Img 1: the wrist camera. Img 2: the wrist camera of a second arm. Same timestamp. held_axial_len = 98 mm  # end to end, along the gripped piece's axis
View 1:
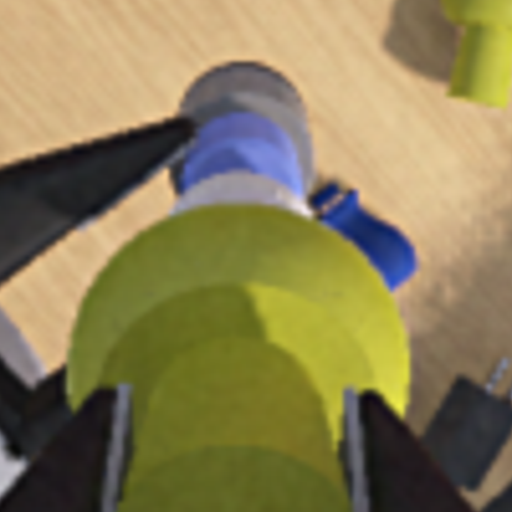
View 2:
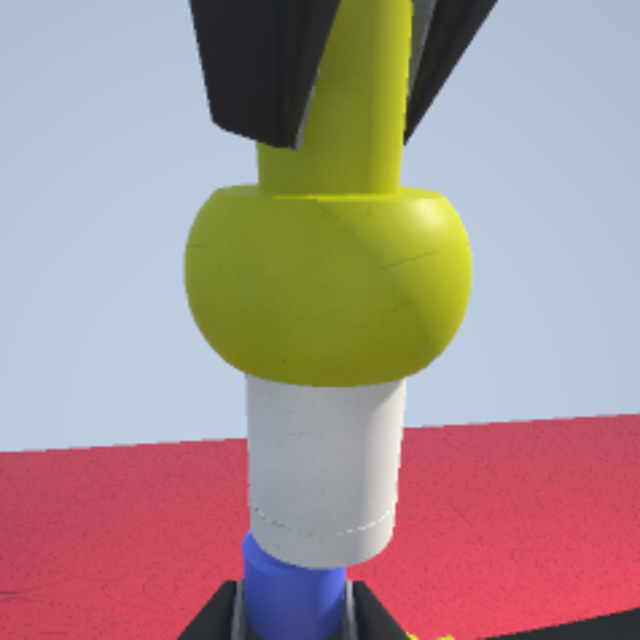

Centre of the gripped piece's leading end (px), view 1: (239, 248)
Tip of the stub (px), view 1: (241, 198)
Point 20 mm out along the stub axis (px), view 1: (240, 232)
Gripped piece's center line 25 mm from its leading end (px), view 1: (239, 298)
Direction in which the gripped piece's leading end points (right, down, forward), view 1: [0.03, -0.21, 0.98]
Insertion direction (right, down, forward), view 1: [0.03, -0.21, 0.98]
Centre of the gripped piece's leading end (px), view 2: (321, 524)
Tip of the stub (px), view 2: (294, 539)
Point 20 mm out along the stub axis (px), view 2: (294, 460)
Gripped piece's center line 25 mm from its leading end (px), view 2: (325, 414)
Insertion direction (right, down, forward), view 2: [0.01, 0.89, 0.46]
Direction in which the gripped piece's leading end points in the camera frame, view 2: [0.01, 0.89, 0.46]
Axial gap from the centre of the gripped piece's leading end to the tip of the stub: 7.6 mm
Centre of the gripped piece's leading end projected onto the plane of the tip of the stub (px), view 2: (320, 552)
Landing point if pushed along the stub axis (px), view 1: (240, 235)
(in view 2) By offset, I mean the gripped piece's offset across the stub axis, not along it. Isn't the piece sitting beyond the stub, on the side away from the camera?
No
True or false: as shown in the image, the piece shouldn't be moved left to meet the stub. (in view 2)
False
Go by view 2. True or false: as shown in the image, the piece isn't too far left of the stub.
True
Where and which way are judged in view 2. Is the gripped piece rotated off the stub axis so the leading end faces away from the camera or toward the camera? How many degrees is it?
0°
